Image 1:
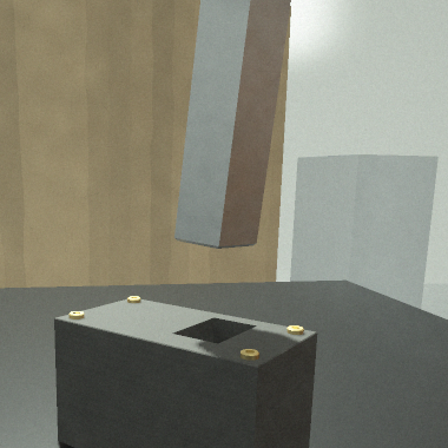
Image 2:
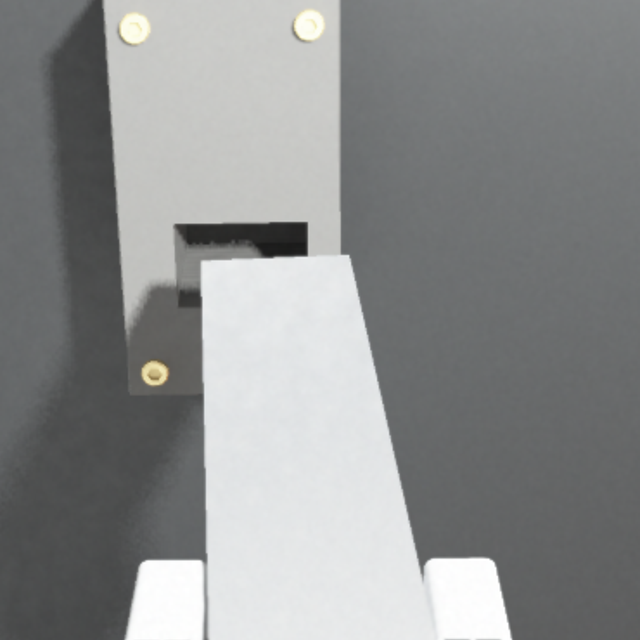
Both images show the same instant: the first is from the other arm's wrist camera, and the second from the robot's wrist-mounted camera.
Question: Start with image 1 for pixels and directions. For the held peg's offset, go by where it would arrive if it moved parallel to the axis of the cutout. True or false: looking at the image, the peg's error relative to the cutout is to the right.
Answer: False
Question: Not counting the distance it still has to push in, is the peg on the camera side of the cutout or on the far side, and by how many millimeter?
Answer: On the far side, 8.3 mm.
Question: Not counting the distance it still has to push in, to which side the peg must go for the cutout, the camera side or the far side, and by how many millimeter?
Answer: To the camera side, 8.3 mm.
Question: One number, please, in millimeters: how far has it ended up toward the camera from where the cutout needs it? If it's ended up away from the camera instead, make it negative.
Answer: -8.3 mm
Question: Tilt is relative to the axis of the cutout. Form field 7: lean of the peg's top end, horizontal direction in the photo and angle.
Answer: Right, 5°
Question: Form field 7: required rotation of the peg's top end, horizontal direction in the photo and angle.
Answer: Left, 5°
